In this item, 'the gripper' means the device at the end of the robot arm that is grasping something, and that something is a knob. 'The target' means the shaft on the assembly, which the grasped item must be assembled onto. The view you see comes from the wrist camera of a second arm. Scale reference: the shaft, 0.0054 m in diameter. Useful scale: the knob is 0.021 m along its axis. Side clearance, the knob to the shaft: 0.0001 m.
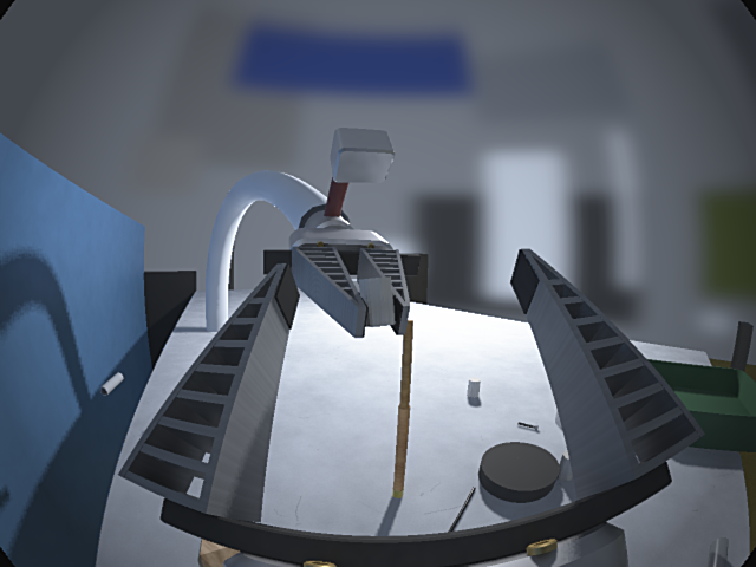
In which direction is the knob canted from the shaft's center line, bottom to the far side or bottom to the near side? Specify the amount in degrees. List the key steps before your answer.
If it were straight, the knob would be seen about 78° from end-on
It's seen about 82° from end-on
Its back end leans 82 - 78 = 4° to the far side, so its bottom points to the near side
Answer: near side, 4°
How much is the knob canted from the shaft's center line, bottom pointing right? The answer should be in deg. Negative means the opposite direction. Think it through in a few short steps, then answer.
Bottom at (379, 324)
20 mm back along its center line: (375, 279)
If it were straight, that would be at (380, 279)
The difference has a component of 5.5 px left
At about 2.28 px/mm, that's 5.5 / 2.28 = 2.4 mm
Its back end leans asin(2.4 / 20) = 7° that way, so its bottom points right
Answer: 7
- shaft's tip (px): (408, 320)
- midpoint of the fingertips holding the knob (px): (382, 322)
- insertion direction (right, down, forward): [-0.02, 1.00, 0.06]
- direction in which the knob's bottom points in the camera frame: [0.09, 1.00, 0.00]
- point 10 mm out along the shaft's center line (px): (409, 300)
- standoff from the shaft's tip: 1.1 mm
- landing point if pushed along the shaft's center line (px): (379, 327)
